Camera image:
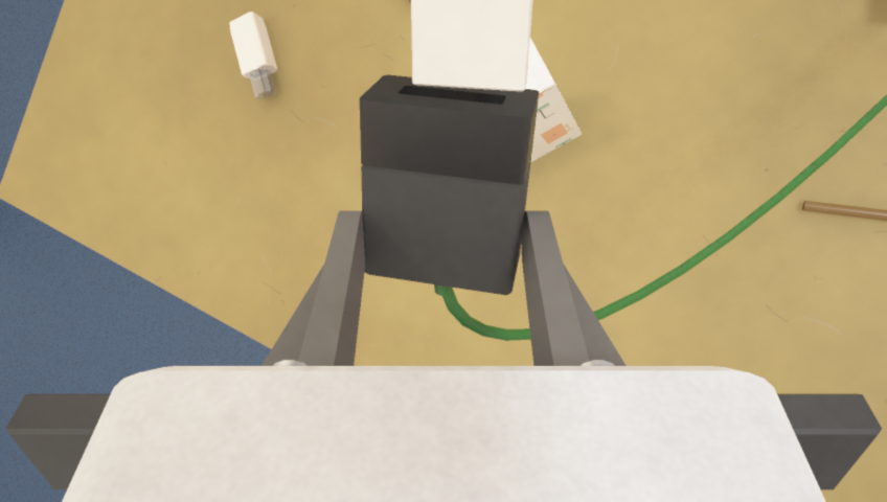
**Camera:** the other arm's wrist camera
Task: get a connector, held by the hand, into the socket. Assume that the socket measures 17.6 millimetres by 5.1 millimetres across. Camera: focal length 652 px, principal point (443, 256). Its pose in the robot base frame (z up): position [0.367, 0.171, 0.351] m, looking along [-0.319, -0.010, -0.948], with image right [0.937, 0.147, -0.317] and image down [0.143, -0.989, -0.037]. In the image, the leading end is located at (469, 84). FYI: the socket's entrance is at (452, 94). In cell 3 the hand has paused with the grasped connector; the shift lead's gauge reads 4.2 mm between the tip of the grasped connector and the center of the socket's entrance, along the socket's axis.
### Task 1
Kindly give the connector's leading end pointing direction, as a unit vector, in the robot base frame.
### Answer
[-0.05, -0.86, -0.51]
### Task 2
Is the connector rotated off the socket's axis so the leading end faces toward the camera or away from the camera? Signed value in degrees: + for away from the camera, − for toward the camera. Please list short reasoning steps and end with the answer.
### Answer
Leading end at (469, 84)
10 mm back along its center line: (471, 15)
If it were straight, that would be at (474, 15)
The difference has a component of 0.1 px away from the camera
At about 1.37 px/mm, that's 0.1 / 1.37 = 0.1 mm
Its rear end leans asin(0.1 / 10) = 1° that way, so its leading end points toward the camera
Answer: -1
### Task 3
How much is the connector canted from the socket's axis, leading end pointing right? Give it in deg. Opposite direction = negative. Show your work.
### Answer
Leading end at (469, 84)
10 mm back along its center line: (471, 15)
If it were straight, that would be at (474, 15)
The difference has a component of 2.4 px left
At about 6.94 px/mm, that's 2.4 / 6.94 = 0.3 mm
Its rear end leans asin(0.3 / 10) = 2° that way, so its leading end points right
Answer: 2
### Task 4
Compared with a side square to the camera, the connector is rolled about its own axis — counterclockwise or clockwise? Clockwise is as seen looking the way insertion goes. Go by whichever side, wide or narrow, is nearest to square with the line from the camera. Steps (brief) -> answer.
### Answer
Across its leading end, its midline runs from (415, 81) to (525, 88)
Square to the camera, that would run from (413, 83) to (525, 85)
So it's rolled about 9° clockwise
Answer: clockwise
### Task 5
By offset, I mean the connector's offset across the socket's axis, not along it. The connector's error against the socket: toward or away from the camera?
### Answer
Toward
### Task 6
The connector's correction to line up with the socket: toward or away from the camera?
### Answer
Away
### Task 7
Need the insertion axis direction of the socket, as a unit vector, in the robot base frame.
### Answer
[-0.08, -0.86, -0.51]
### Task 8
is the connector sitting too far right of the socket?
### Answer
yes
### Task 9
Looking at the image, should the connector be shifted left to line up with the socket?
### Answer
Yes
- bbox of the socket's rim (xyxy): [396, 85, 506, 104]
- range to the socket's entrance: 11.2 cm
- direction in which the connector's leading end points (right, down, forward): [-0.01, 0.86, 0.51]
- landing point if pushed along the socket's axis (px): (468, 111)
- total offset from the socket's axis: 8.6 mm
